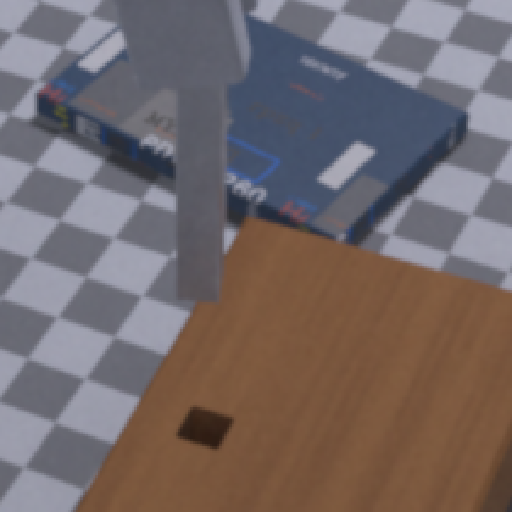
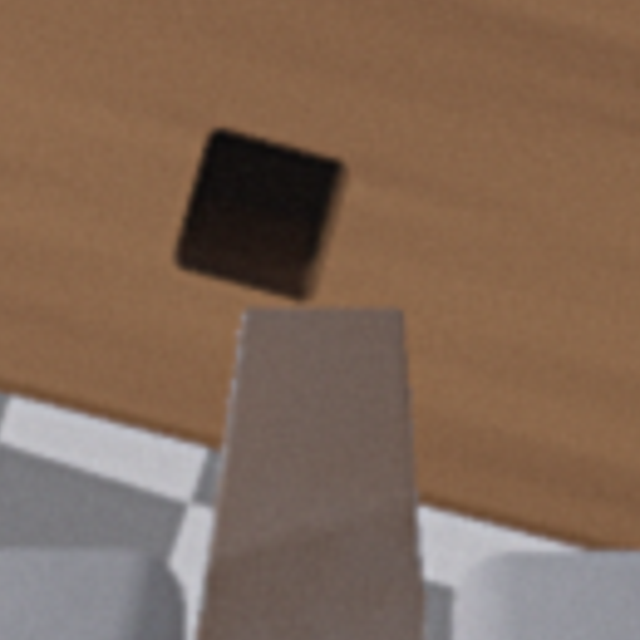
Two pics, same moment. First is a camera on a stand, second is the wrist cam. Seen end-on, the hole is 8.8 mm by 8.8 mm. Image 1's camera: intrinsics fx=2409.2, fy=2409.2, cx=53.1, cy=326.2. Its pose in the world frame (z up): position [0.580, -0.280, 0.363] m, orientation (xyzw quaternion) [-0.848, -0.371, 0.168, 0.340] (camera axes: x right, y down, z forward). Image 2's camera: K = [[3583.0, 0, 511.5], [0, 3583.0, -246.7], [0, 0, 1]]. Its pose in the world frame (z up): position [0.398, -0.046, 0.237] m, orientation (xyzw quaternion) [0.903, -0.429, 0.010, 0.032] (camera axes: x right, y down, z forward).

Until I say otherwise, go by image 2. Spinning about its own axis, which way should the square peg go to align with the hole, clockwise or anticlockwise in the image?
It should go clockwise.
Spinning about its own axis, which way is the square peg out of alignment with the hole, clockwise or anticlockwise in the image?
It's out anticlockwise.
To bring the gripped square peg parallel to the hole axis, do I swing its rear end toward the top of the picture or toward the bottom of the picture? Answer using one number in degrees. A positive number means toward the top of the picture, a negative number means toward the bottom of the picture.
0
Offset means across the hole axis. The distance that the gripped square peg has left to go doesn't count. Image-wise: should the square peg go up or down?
Up
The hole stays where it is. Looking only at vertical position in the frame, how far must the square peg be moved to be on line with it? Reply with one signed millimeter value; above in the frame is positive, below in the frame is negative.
+1 mm
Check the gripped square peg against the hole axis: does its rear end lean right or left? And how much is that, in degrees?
0 deg
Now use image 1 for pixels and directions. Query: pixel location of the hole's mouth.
(204, 427)
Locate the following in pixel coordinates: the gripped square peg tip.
(199, 285)
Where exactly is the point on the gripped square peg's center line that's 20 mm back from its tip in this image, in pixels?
(200, 200)
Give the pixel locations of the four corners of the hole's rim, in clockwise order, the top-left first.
(192, 404), (235, 418), (217, 450), (174, 436)
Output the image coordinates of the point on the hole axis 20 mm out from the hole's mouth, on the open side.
(206, 353)
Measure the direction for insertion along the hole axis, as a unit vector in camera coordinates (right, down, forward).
[0.03, 0.70, 0.71]
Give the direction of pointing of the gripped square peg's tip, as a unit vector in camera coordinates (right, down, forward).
[0.03, 0.70, 0.71]
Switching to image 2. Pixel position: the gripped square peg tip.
(322, 388)
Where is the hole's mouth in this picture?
(261, 215)
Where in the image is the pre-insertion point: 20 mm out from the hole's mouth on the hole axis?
(252, 282)
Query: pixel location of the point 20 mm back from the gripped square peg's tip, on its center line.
(319, 496)
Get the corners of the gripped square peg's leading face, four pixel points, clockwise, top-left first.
(242, 307), (404, 307), (403, 468), (240, 468)
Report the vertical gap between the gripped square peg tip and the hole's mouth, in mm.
41
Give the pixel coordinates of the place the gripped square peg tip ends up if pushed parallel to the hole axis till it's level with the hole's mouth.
(328, 231)
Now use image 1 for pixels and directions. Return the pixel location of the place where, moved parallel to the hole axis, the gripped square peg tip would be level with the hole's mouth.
(197, 442)
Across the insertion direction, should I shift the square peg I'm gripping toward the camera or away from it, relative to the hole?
I should shift it away from the camera.
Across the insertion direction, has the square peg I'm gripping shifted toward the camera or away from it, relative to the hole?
It has shifted toward the camera.
